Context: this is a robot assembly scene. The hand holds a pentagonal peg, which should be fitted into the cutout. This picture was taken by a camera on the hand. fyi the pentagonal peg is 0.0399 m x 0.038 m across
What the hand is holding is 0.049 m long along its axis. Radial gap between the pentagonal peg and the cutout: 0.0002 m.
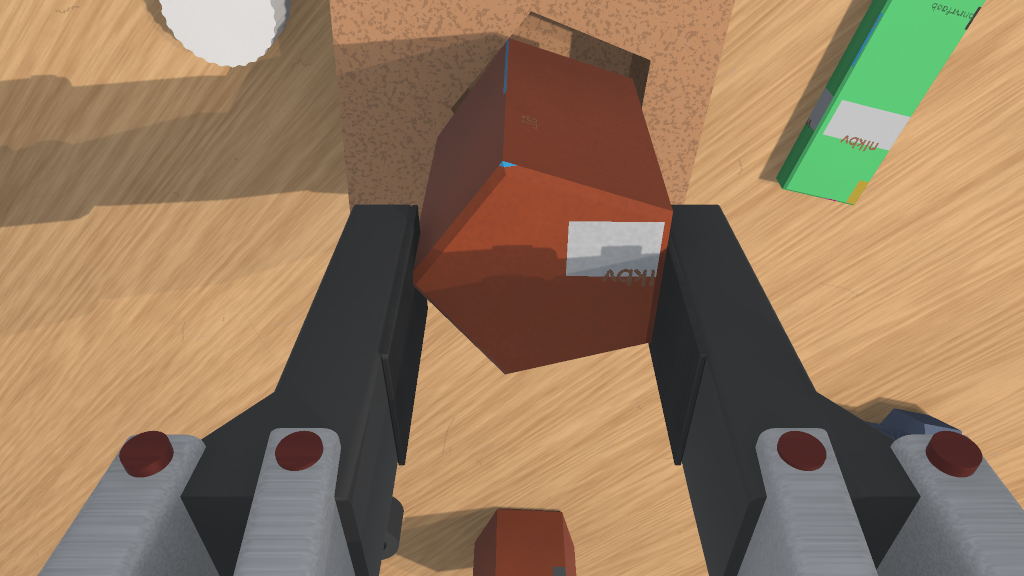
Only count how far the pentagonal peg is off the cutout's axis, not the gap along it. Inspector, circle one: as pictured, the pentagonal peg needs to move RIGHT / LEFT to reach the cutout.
Right

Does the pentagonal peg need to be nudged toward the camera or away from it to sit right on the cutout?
Toward it

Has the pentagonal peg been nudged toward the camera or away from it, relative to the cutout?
Away from it

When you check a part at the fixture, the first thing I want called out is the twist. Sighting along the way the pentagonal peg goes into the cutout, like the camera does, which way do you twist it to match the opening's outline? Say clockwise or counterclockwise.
clockwise

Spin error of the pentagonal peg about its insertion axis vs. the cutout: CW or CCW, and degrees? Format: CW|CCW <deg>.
CCW 4

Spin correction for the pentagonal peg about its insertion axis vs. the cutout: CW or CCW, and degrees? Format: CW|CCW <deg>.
CW 4
